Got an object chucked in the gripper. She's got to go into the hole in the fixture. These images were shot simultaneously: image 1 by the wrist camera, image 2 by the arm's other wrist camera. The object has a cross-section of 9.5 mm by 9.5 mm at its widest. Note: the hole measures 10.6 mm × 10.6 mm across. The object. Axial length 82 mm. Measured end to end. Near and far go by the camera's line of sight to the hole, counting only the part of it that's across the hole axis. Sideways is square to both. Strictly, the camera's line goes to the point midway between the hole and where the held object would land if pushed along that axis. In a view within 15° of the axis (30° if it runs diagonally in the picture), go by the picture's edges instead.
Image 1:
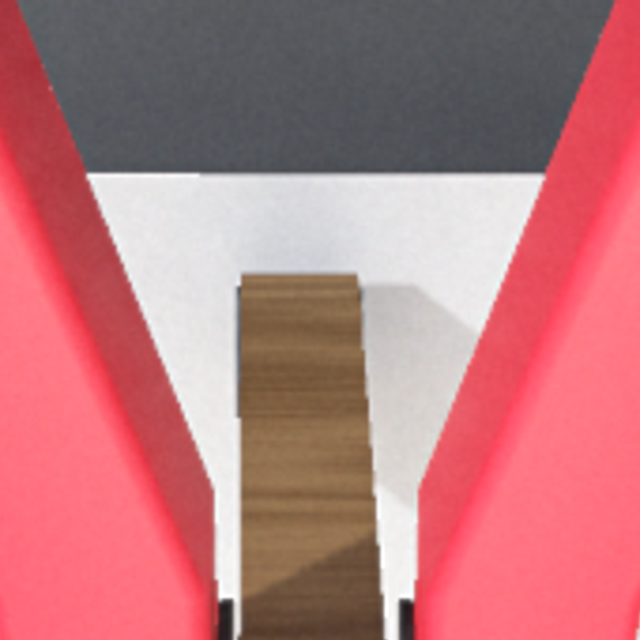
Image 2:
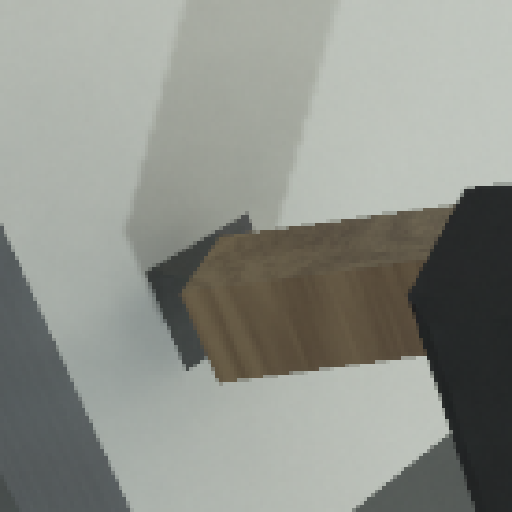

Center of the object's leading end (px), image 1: (299,326)
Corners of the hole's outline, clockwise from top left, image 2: (145,271), (247,212), (282,309), (185,371)
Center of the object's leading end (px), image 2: (219,308)
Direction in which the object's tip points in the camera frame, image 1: [-0.02, -0.67, 0.74]
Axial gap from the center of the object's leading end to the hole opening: 3 mm
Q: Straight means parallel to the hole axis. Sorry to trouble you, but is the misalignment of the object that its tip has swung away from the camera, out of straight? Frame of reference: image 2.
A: No
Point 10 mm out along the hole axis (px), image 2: (289,314)
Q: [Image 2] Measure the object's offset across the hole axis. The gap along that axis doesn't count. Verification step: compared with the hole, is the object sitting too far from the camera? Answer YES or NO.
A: NO
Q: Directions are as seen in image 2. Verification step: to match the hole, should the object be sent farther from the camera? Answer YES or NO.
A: YES
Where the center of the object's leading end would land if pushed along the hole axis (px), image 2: (199,302)
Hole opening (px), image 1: (299,353)
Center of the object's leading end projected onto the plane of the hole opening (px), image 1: (299,330)
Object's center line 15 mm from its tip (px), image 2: (386,286)
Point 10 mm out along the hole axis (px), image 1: (298,341)
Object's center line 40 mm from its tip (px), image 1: (308,606)
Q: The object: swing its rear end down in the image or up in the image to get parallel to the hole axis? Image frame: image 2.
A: Down
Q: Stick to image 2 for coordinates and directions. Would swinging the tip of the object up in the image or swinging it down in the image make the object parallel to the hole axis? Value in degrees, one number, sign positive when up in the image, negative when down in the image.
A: 24.8
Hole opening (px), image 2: (217,291)
